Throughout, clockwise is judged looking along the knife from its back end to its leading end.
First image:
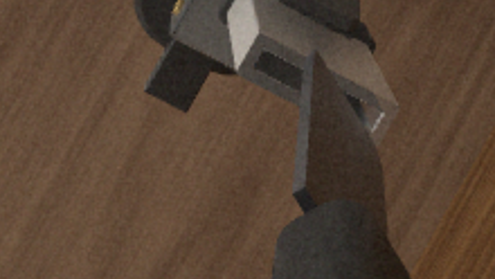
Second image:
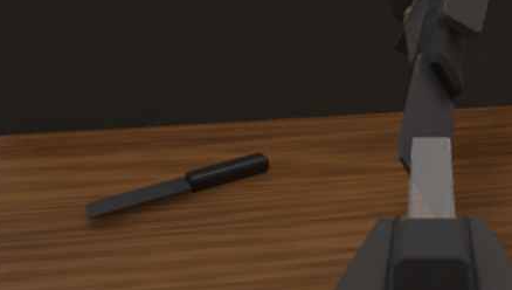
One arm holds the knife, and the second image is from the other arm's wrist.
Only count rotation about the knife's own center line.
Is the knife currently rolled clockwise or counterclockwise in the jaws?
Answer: counterclockwise
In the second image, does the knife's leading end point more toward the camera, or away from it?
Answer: toward
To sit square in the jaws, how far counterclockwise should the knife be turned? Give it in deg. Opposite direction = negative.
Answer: -30
